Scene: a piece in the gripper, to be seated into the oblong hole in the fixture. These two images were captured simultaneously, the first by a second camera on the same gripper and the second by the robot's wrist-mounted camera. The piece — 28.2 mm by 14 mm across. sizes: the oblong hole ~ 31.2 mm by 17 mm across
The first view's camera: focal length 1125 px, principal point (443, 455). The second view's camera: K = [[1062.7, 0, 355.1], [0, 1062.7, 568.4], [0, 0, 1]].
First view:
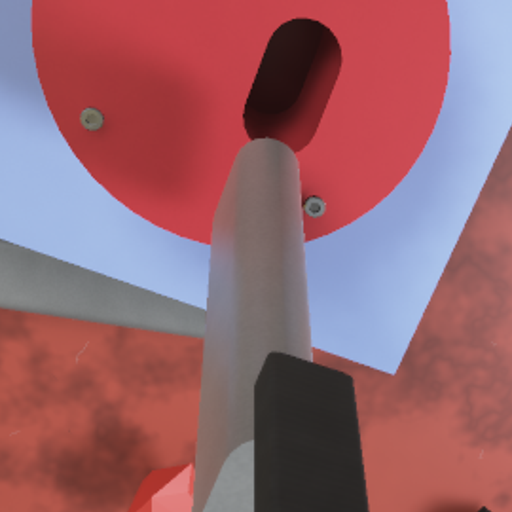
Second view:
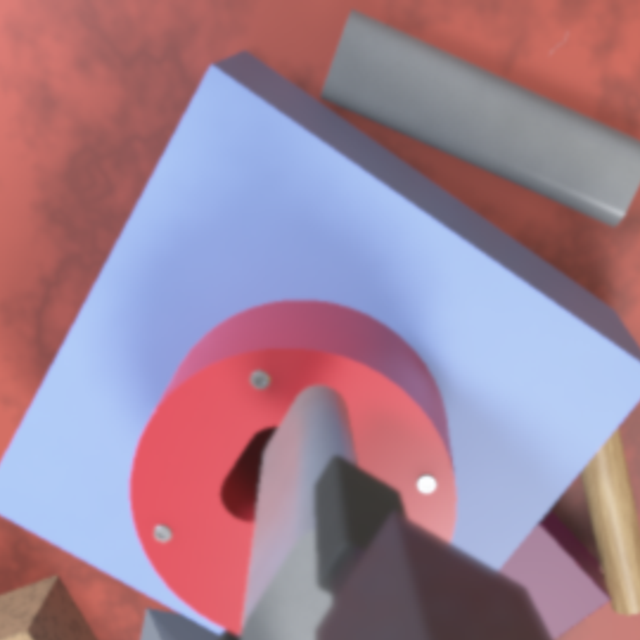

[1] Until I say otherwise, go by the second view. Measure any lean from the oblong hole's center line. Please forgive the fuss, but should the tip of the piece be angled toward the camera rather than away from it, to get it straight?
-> Yes
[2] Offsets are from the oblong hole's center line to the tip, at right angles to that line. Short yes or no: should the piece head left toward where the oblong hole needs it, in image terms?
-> Yes
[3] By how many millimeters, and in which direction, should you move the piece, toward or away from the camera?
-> 20.7 mm away from the camera
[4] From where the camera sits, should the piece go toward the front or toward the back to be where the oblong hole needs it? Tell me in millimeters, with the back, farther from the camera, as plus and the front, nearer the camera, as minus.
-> +20.7 mm
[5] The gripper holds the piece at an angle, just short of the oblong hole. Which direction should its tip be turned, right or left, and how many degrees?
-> Right, 2 degrees
